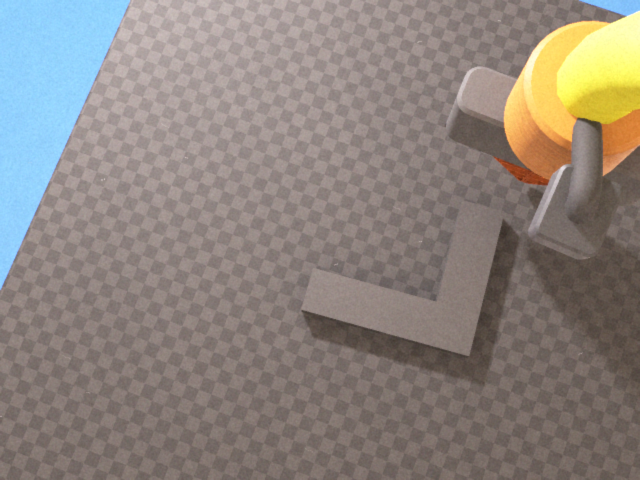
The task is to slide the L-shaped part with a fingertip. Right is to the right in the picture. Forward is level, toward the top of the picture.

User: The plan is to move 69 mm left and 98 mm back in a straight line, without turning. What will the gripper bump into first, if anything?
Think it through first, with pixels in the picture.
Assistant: Path of the gripper's tip: [523, 178] to [423, 325]
Height above the table: 7 mm to 7 mm
After 25 mm, a finger hits the L-shaped part at [504, 211].
Answer: The L-shaped part
